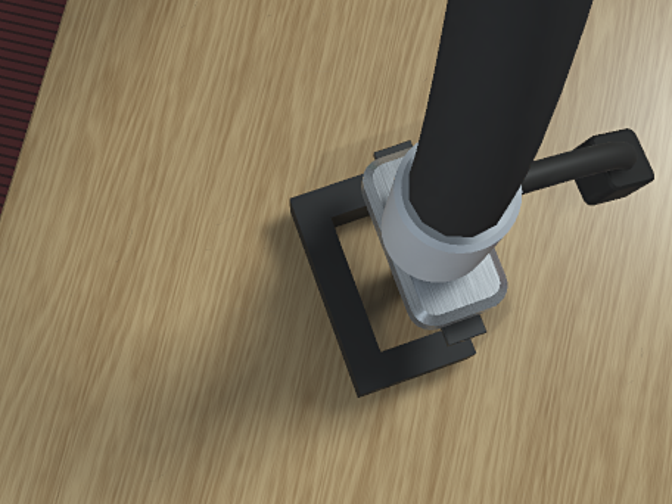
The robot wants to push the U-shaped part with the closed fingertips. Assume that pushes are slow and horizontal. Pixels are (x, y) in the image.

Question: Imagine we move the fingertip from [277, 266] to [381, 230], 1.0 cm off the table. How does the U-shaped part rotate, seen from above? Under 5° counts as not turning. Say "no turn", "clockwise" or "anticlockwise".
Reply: clockwise
